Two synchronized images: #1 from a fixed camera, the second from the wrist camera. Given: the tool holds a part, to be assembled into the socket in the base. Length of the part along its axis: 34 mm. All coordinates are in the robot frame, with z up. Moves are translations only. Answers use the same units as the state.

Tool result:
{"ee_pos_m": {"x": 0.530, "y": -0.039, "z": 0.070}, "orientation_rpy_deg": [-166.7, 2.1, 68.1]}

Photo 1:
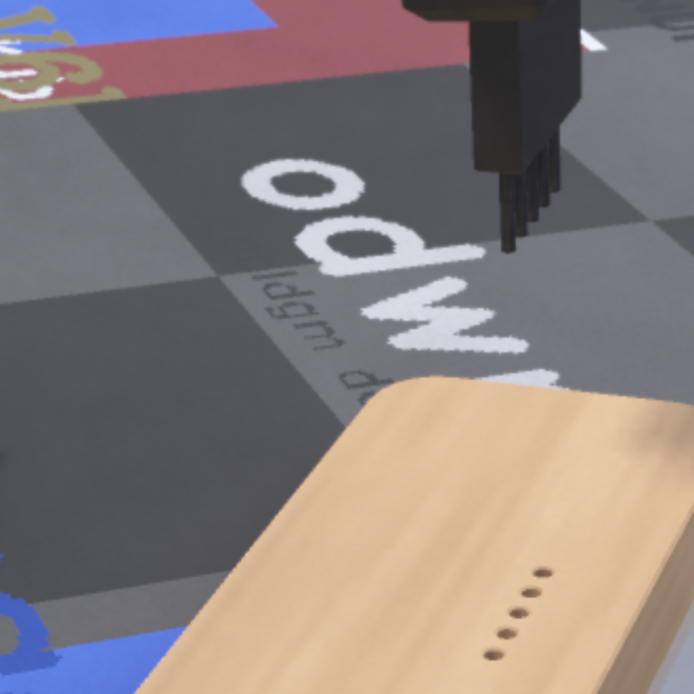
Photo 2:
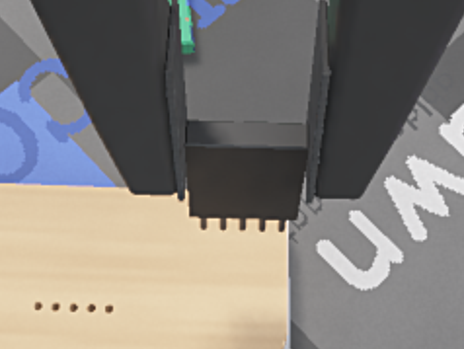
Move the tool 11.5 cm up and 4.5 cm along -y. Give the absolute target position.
{"x": 0.530, "y": -0.084, "z": 0.185}
